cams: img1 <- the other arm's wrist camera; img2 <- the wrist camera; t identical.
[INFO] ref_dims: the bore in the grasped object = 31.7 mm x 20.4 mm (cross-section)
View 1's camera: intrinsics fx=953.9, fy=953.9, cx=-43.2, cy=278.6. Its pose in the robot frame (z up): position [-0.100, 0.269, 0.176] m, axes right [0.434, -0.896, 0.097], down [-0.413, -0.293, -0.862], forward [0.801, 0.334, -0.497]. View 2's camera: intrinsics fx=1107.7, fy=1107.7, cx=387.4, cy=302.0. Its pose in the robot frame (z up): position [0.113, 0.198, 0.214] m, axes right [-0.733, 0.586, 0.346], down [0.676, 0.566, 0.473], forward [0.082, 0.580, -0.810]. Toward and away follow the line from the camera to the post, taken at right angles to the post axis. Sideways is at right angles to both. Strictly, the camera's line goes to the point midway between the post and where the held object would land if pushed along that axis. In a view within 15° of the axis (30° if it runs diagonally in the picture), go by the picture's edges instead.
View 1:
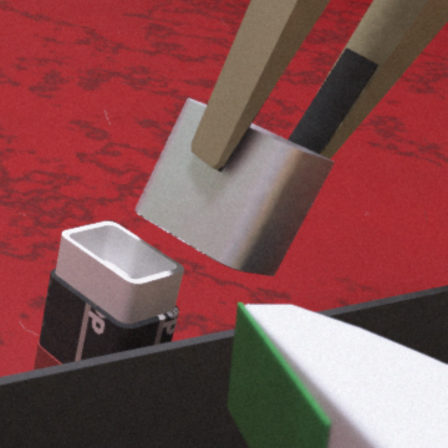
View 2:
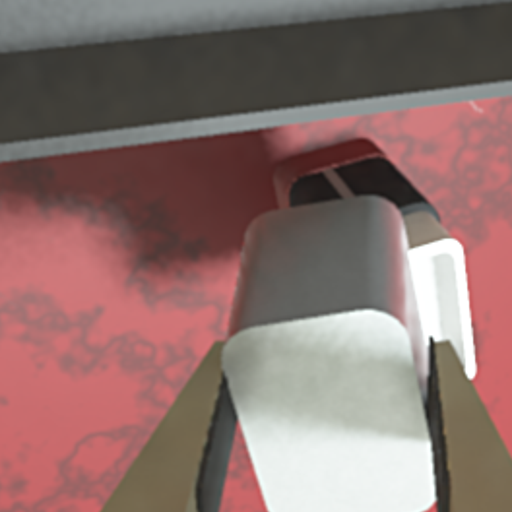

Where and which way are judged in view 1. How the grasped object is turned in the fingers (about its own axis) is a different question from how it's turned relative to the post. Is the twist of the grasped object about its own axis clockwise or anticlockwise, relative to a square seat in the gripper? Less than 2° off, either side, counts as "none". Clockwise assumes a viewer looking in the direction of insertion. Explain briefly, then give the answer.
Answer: Across its leading end, its midline runs from (153, 213) to (257, 274)
Square in the fingers, that would run from (161, 215) to (249, 273)
So it's rolled about 10° anticlockwise
Final answer: anticlockwise
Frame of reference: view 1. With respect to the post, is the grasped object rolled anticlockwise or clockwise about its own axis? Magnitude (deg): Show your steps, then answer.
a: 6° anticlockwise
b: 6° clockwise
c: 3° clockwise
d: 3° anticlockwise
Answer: Across its leading end, its midline runs from (153, 213) to (257, 274)
Matched to the post, that would run from (155, 213) to (255, 274)
So it's rolled about 3° anticlockwise
Final answer: d
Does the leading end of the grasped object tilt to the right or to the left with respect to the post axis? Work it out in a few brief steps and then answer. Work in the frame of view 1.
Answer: Leading end at (203, 242)
30 mm back along its center line: (256, 137)
If it were straight, that would be at (230, 135)
The difference has a component of 27.1 px to the right
At about 4.12 px/mm, that's 27.1 / 4.12 = 6.6 mm
Its rear end leans asin(6.6 / 30) = 13° that way, so its leading end points to the left
Final answer: left
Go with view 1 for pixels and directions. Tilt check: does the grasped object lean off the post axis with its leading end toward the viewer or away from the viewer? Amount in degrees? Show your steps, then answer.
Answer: If it were straight, the grasped object would be seen about 65° from end-on
It's seen about 81° from end-on
Its rear end leans 81 - 65 = 16° away from the viewer, so its leading end points toward the viewer
Final answer: toward, 16°
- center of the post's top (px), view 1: (121, 250)
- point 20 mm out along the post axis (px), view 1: (135, 182)
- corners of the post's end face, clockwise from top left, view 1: (57, 232), (111, 220), (189, 269), (133, 285)
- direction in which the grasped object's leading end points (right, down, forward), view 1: [-0.37, 0.88, 0.30]
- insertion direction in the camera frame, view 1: [-0.10, 0.86, 0.50]
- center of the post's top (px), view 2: (416, 328)
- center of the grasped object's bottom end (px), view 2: (340, 300)
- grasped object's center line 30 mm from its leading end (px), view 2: (335, 417)
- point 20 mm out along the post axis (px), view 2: (462, 388)
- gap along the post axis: 6.6 mm
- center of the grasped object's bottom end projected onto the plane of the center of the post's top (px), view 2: (327, 282)
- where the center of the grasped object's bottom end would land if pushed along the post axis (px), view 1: (197, 264)
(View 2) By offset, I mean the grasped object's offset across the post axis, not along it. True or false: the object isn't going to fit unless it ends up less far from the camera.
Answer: False
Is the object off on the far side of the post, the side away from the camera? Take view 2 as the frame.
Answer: No
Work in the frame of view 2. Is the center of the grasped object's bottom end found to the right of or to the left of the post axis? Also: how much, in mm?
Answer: left, 7.9 mm
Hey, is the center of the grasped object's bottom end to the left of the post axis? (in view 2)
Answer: yes
